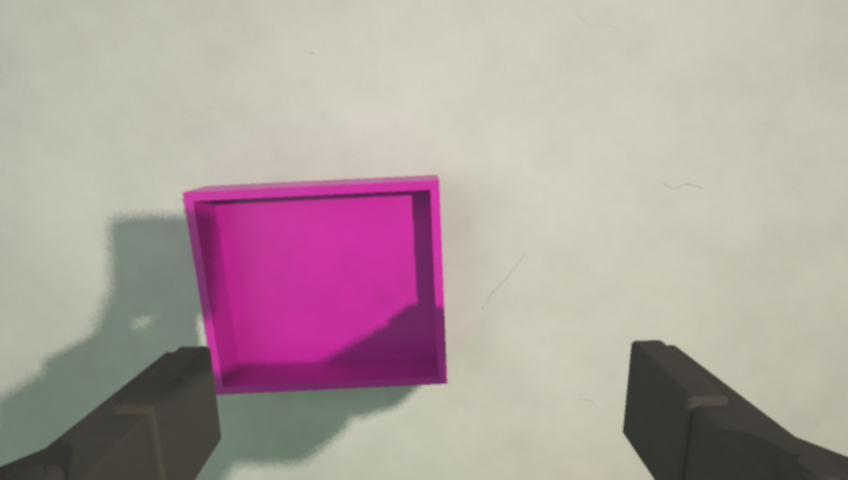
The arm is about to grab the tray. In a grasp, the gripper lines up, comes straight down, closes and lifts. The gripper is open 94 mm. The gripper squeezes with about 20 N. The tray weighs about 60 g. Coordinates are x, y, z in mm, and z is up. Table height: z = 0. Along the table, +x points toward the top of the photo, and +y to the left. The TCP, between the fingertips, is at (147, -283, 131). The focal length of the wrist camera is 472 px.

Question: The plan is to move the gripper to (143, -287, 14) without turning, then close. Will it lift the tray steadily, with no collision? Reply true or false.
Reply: true

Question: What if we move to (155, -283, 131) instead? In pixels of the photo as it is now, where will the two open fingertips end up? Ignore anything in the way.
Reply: (213, 361) and (629, 356)

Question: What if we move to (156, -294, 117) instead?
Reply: (282, 331) and (651, 326)

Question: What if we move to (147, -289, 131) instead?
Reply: (245, 393) and (653, 387)
